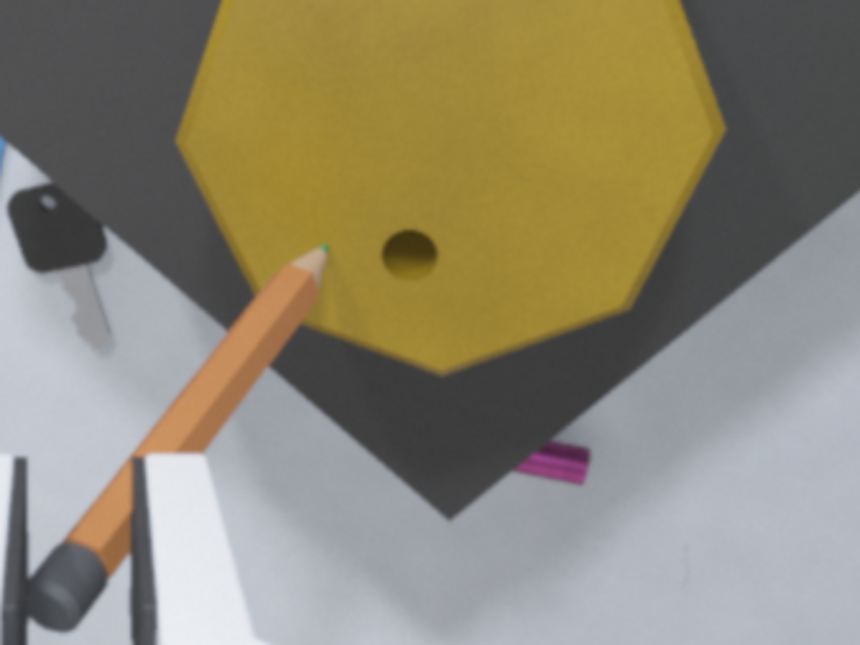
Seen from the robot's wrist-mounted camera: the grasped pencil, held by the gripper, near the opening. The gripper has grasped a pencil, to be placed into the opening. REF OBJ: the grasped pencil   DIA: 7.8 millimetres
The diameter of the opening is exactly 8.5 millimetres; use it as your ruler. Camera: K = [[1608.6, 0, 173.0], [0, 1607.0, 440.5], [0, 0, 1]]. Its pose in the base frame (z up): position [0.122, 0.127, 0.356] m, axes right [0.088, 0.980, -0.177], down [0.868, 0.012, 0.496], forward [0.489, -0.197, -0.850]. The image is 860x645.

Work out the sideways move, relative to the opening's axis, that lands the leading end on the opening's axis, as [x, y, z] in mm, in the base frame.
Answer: [1.9, 12.4, 0.0]
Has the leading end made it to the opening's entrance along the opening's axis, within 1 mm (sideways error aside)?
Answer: Yes
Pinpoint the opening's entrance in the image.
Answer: [409, 255]
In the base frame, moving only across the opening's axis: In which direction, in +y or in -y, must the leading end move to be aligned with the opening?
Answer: +y
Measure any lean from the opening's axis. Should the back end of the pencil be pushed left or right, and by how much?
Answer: Right, 14°
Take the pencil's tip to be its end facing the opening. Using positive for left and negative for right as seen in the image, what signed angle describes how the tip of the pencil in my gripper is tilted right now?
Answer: -14°
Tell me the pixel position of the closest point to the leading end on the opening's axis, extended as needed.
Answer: [409, 256]
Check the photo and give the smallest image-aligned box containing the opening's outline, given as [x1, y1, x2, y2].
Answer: [381, 229, 437, 280]
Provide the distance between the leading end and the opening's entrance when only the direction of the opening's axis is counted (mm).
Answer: 0 mm
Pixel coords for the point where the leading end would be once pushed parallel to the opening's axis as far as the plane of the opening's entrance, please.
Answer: [327, 245]
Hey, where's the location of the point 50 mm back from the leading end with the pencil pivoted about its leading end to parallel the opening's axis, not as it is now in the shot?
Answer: [289, 401]
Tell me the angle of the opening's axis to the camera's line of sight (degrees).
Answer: 23 deg
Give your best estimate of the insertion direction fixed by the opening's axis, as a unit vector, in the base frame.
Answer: [0.00, 0.00, -1.00]
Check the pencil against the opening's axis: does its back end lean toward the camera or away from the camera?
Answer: Away
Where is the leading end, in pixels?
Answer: [327, 245]
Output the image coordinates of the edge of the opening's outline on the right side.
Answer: [437, 260]
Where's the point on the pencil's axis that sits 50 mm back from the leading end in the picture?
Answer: [191, 422]
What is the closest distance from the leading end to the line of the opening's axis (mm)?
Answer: 13 mm
